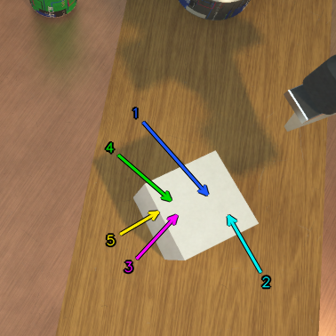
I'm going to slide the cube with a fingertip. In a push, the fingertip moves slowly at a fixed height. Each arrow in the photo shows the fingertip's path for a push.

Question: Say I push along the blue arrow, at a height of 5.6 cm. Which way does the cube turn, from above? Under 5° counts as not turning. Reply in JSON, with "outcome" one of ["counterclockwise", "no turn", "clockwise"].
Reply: {"outcome": "clockwise"}
